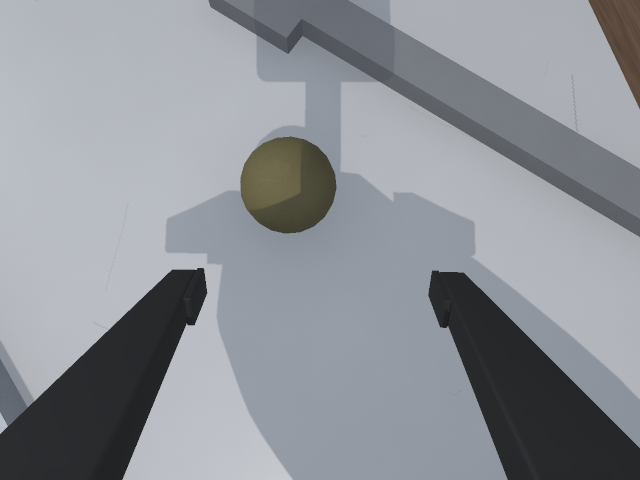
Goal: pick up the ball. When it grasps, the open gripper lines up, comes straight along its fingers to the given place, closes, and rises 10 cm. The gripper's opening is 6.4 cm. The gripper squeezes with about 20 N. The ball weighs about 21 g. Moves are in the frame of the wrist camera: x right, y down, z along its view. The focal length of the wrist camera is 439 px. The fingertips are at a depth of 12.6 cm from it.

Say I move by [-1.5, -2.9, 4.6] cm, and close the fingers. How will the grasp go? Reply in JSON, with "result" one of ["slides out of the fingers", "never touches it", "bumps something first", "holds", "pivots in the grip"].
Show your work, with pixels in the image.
Open fingertips: [196, 194] and [360, 196]
Their height above the table: 3.4 cm
Way in: clear.
The fingers overlap it by 0.4 cm from their tips.
They meet a corner or a slope.
That's too steep for friction to hold.
Answer: {"result": "slides out of the fingers"}

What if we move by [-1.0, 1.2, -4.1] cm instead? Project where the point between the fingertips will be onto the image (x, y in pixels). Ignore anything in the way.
[266, 364]

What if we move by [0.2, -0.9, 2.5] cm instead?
[324, 248]

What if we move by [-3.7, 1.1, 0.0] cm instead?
[187, 319]

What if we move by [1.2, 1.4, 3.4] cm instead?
[351, 311]

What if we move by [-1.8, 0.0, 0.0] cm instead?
[255, 281]

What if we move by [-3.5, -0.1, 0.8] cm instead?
[202, 276]
